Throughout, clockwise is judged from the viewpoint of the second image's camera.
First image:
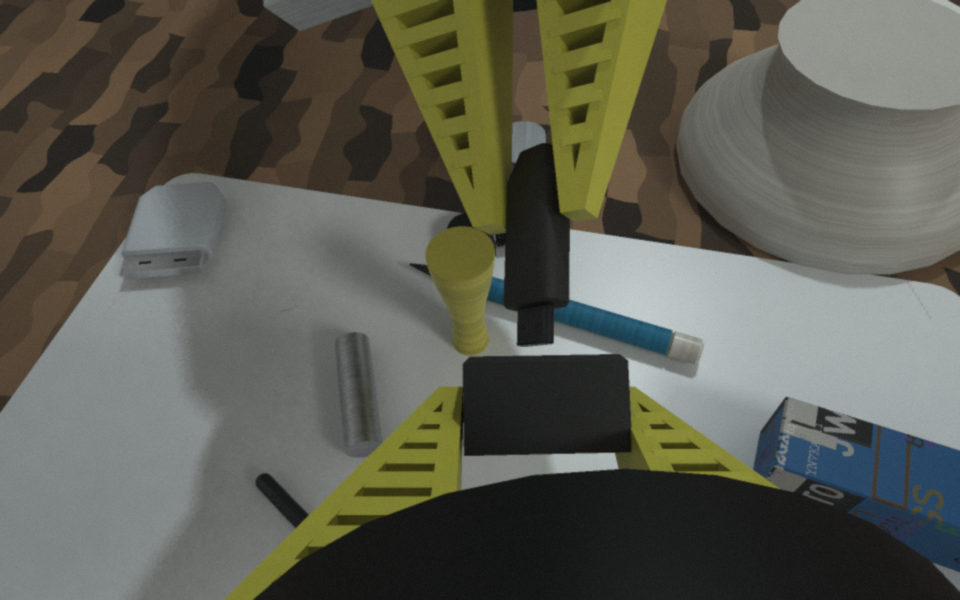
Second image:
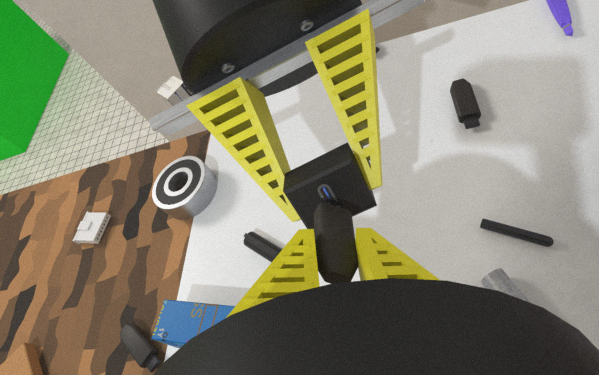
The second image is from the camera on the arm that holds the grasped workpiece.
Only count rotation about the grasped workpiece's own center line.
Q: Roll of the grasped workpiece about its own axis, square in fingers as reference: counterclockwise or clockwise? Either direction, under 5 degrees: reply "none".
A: clockwise
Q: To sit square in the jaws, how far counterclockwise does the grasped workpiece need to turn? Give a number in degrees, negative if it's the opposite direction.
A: 22
